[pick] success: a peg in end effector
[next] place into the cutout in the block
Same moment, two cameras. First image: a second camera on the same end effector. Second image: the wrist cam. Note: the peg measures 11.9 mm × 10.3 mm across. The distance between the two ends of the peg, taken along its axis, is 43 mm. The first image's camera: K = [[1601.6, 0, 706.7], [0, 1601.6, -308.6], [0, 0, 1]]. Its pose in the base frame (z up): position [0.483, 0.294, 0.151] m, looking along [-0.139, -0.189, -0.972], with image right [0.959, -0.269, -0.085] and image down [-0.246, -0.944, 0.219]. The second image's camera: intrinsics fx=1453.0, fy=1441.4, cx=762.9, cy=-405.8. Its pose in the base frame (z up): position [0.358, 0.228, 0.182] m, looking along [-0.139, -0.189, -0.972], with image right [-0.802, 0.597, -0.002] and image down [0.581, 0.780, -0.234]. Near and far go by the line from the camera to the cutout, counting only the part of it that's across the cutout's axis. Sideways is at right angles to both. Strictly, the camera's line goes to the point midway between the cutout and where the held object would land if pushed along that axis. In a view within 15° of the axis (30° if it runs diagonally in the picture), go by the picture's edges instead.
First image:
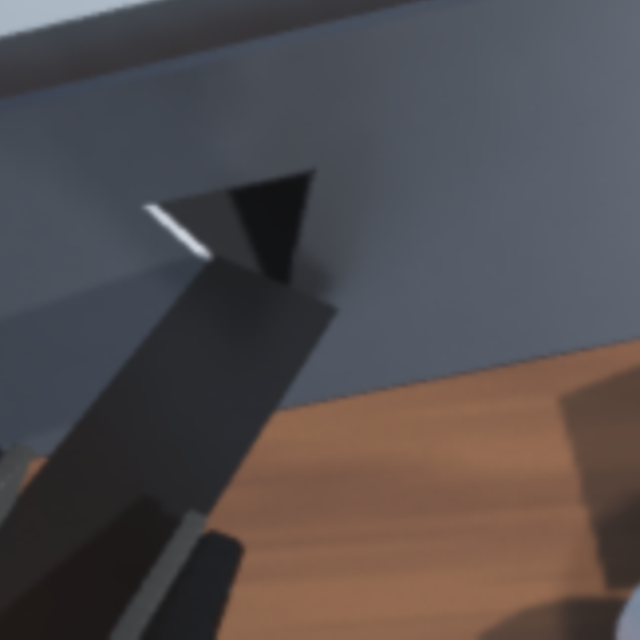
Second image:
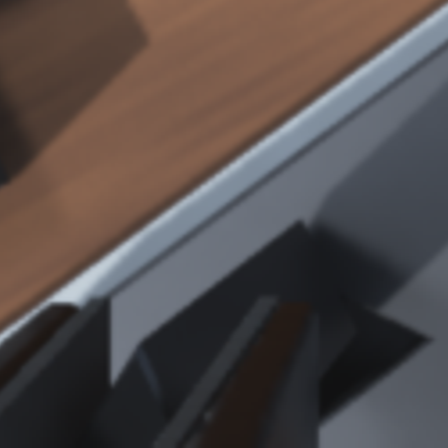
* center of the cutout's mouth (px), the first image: (247, 234)
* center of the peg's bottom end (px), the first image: (266, 311)
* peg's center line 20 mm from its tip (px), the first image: (160, 462)
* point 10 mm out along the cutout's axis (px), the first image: (202, 302)
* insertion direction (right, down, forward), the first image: [0.08, -0.22, 0.97]
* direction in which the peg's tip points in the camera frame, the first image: [0.13, -0.19, 0.97]
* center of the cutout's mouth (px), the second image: (339, 350)
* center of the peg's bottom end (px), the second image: (297, 292)
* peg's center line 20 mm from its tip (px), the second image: (234, 353)
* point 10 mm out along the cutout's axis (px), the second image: (307, 380)
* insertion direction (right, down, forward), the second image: [0.00, 0.23, 0.97]
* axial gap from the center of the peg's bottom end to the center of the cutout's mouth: 1.4 mm
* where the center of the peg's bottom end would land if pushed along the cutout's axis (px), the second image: (301, 289)
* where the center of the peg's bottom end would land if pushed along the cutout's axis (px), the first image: (271, 302)

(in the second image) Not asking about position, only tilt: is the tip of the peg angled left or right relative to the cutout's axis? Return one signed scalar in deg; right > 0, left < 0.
-3

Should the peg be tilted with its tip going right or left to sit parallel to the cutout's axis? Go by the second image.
right

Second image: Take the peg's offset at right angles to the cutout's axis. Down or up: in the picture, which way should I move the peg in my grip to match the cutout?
down

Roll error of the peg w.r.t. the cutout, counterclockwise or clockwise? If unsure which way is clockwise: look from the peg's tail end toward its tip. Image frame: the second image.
clockwise

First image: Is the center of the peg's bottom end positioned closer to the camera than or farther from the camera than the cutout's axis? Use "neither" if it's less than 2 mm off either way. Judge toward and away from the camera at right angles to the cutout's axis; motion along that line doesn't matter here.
farther

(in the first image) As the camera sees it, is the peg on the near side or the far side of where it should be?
the far side

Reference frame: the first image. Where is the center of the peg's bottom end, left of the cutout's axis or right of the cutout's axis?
right
